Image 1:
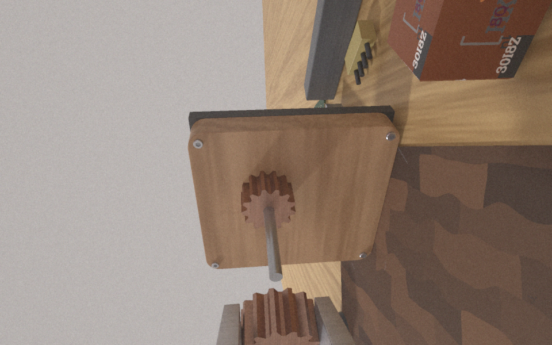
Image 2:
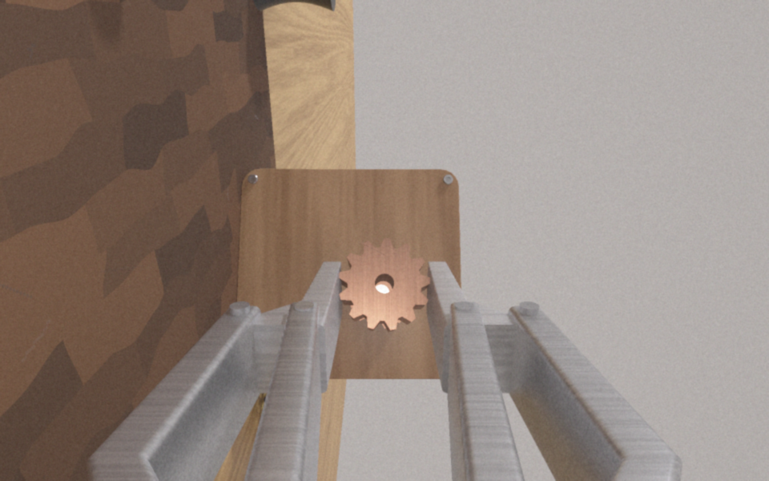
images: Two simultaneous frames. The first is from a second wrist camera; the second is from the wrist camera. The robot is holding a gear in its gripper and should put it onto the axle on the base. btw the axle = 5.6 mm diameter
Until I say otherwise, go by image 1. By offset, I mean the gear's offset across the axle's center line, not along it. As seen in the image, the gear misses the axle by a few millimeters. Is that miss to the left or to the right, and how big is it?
To the left, 0.7 mm
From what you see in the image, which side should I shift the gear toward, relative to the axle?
The right
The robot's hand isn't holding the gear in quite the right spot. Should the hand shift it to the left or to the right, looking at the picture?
It should shift it to the right.
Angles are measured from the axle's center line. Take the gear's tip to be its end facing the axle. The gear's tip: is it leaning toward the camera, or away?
toward
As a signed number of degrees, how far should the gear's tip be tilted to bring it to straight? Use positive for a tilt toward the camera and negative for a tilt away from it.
-4°
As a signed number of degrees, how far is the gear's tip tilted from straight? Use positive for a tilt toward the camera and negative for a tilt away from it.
+4°
